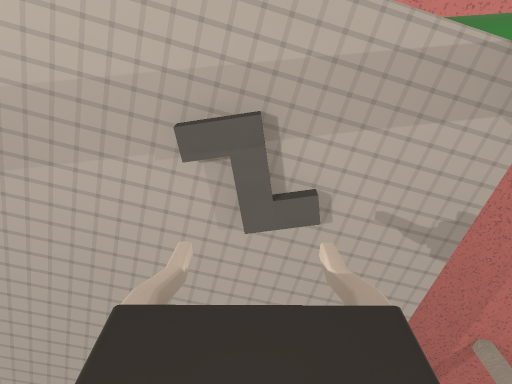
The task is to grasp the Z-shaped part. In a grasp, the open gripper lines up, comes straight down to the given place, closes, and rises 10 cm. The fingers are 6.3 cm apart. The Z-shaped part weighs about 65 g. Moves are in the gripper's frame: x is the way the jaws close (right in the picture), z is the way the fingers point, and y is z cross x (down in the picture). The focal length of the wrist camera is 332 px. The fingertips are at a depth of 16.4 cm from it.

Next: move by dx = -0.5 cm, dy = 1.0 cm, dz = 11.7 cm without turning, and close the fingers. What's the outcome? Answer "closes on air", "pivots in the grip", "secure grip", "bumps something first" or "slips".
closes on air

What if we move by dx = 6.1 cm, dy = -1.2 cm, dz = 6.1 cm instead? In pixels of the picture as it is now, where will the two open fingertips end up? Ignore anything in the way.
(302, 177) and (399, 178)

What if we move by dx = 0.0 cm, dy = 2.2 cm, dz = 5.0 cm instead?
(207, 231) and (303, 232)
